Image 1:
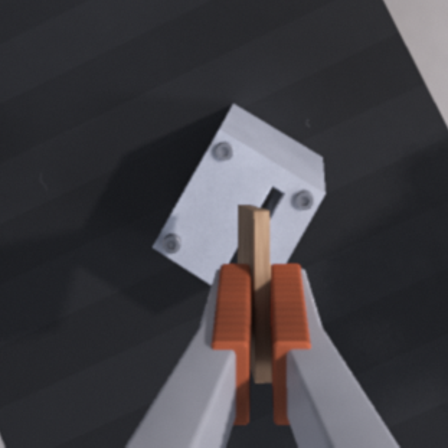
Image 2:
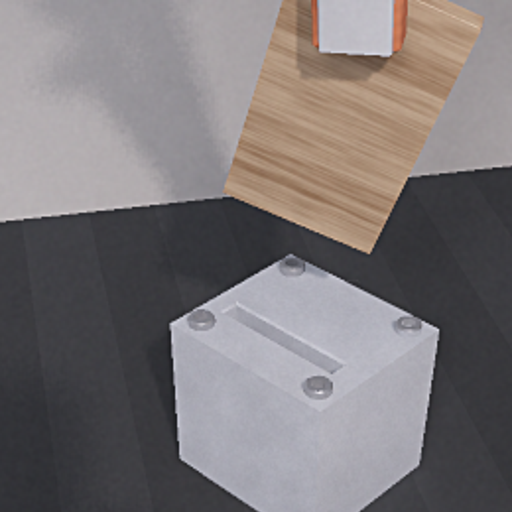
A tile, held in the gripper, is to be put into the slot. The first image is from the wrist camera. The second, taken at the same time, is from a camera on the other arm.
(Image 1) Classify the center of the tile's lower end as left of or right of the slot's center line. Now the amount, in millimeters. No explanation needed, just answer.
left, 1 mm
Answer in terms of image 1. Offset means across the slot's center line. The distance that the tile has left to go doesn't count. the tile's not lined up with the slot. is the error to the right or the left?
to the left
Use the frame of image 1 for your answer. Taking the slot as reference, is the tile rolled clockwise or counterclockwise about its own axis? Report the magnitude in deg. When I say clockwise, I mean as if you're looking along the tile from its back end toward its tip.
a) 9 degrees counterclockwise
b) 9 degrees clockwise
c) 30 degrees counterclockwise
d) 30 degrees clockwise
c
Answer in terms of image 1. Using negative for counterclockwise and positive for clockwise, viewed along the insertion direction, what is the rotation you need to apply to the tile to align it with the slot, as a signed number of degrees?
+30°
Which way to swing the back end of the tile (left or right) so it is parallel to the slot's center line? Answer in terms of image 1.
left
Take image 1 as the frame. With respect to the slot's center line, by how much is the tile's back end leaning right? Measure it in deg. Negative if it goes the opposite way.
+6
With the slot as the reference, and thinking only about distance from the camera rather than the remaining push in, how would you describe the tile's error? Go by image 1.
Closer to the camera than the target
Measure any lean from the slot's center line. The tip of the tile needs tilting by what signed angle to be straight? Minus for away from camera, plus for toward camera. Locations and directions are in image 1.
+20°
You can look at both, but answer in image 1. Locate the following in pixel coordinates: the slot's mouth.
(252, 233)
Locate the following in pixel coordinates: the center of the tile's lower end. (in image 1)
(243, 265)
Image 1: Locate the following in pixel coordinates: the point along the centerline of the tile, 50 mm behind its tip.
(259, 288)
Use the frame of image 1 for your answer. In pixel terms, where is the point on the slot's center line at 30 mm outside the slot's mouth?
(244, 272)
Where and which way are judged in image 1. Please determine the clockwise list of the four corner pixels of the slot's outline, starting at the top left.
(271, 186), (283, 194), (234, 280), (222, 273)
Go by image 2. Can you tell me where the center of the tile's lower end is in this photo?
(298, 218)
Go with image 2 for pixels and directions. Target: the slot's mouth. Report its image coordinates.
(282, 336)
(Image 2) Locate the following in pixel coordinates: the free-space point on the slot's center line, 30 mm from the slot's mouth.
(284, 224)
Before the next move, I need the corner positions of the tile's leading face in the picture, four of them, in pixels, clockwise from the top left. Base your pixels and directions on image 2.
(227, 181), (372, 243), (369, 254), (222, 193)
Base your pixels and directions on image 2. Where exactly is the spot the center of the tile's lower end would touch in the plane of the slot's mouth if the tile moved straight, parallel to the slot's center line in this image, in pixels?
(294, 337)
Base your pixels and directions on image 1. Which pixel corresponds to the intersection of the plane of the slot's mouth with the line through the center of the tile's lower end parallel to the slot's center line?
(252, 224)
